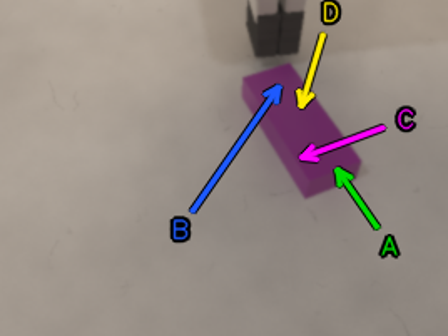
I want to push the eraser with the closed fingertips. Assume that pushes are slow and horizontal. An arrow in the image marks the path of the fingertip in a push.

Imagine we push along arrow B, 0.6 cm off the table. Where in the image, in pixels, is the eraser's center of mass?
[296, 126]

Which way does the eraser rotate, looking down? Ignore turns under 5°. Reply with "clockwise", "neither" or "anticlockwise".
clockwise
